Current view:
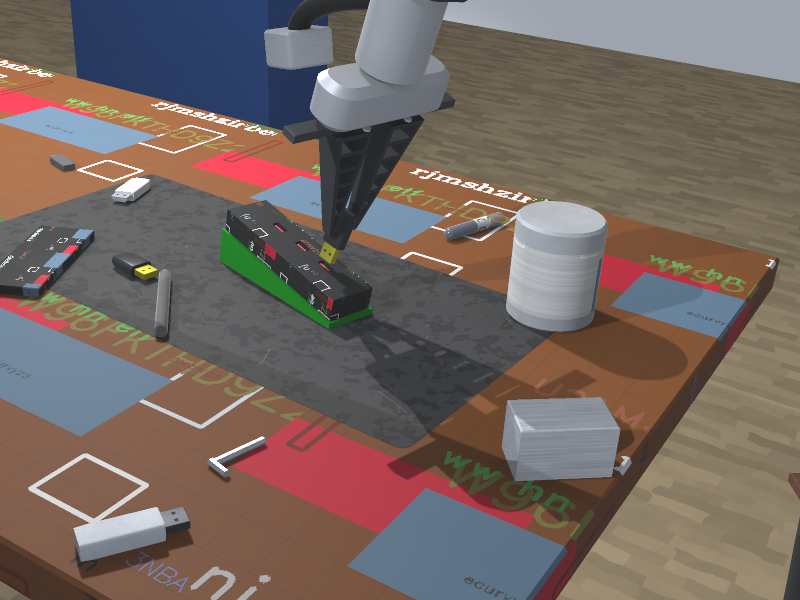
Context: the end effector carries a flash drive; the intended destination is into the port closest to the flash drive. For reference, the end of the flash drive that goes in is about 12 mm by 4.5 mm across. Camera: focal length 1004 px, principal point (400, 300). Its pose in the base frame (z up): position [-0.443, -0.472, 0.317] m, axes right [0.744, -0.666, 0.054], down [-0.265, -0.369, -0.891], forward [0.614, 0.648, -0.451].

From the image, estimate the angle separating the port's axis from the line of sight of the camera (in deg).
57

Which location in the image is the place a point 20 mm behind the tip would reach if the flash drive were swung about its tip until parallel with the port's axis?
(330, 235)

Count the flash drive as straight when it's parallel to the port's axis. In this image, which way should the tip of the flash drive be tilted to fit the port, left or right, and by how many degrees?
Right, 13 degrees

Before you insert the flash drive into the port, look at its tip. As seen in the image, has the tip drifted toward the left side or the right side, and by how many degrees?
The left side, 13 degrees

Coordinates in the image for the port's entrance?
(325, 265)

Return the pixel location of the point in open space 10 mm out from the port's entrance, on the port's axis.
(327, 253)

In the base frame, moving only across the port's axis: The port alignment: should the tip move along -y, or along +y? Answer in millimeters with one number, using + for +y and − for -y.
0.7

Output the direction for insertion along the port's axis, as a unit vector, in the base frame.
[0.00, 0.18, -0.98]

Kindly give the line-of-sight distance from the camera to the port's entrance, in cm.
68.5 cm

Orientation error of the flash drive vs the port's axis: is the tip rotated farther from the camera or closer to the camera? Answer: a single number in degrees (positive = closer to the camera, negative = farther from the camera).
14

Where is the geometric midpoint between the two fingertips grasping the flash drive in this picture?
(339, 229)

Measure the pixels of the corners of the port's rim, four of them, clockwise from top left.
(317, 261), (323, 260), (334, 269), (328, 271)

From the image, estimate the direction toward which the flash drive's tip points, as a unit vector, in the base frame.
[-0.32, 0.15, -0.94]

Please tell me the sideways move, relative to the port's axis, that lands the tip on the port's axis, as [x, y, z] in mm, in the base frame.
[0.8, 0.7, 0.1]

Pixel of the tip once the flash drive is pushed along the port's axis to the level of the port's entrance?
(325, 266)

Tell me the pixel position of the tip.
(326, 259)

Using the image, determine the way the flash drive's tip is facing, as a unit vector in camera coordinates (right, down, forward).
[-0.39, 0.86, 0.32]
